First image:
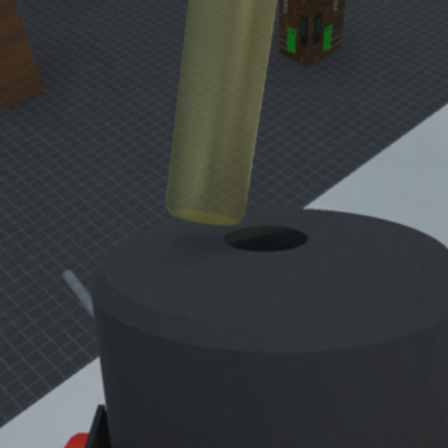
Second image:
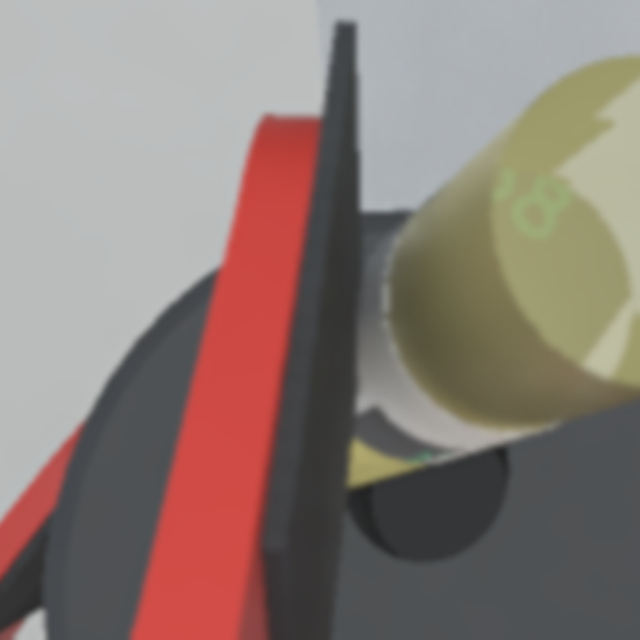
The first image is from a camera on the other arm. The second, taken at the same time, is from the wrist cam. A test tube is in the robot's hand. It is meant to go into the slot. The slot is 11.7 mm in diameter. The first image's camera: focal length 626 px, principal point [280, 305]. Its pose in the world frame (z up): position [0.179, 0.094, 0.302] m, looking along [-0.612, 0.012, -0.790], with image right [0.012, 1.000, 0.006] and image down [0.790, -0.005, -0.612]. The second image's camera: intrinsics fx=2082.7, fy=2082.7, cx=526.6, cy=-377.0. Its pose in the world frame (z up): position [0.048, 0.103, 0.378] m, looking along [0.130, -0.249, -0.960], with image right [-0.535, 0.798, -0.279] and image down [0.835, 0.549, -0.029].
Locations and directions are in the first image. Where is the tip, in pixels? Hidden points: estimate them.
[204, 217]
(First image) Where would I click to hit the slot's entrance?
[265, 238]
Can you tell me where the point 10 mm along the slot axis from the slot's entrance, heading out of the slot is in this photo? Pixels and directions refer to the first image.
[265, 164]
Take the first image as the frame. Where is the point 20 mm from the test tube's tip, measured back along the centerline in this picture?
[225, 57]
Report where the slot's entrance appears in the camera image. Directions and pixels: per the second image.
[424, 469]
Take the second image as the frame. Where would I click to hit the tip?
[311, 414]
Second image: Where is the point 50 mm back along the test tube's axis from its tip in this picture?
[447, 334]
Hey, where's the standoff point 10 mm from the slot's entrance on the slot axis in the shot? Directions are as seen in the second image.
[419, 461]
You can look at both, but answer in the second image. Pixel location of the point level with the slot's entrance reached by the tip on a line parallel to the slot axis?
[316, 418]
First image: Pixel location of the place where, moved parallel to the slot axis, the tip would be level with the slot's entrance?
[205, 242]
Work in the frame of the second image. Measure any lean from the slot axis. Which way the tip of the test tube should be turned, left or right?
It should be turned to the right.
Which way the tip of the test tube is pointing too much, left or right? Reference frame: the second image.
It points too much to the left.
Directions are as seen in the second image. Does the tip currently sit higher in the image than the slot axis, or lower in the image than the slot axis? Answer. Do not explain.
higher
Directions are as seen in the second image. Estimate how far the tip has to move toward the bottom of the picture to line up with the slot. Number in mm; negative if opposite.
3
